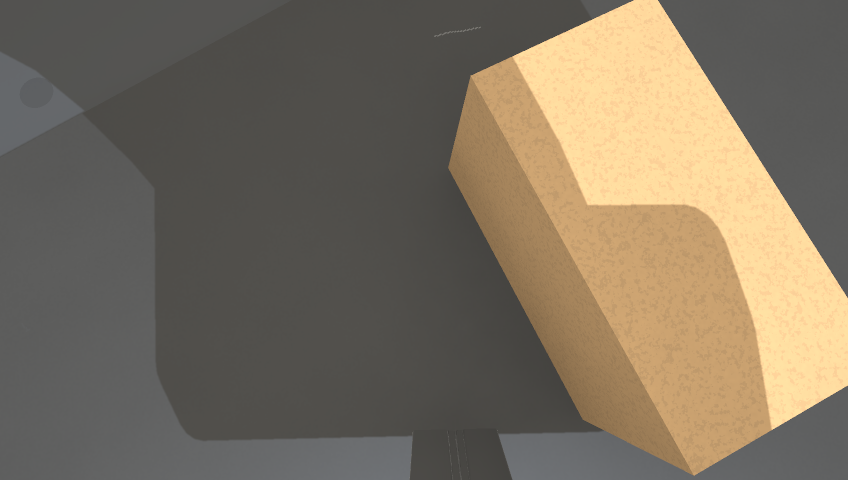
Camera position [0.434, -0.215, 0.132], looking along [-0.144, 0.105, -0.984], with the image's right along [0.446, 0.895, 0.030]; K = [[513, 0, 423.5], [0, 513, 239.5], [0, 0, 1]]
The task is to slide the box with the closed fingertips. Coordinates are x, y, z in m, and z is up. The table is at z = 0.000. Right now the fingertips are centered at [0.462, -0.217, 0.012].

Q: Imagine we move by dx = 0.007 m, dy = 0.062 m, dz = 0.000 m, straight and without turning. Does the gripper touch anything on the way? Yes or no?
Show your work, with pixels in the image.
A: Path of the gripper's tip: [454, 449] to [702, 351]
Height above the table: 0.012 m to 0.012 m
After 0.022 m, a finger hits the box at [587, 394].
Answer: Yes

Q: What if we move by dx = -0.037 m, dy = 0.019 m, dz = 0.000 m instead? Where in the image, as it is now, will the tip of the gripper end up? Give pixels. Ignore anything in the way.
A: [454, 262]

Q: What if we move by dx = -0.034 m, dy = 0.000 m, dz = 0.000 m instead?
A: [388, 312]
